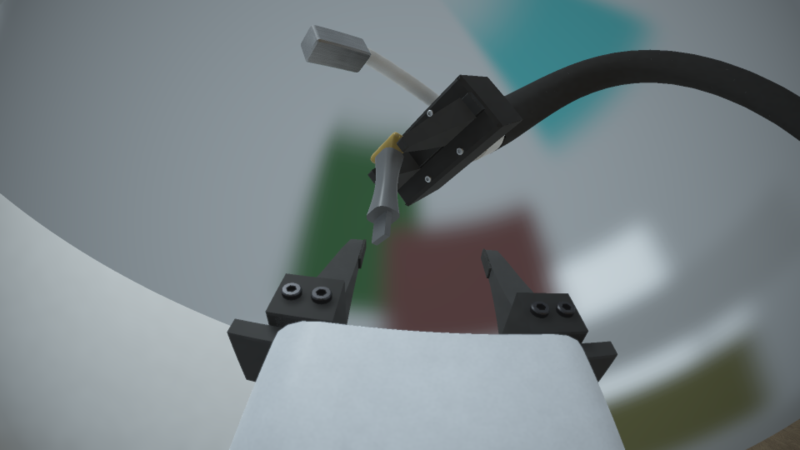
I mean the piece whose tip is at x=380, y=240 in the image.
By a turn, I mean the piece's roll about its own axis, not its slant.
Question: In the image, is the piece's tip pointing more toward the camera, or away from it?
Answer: Toward
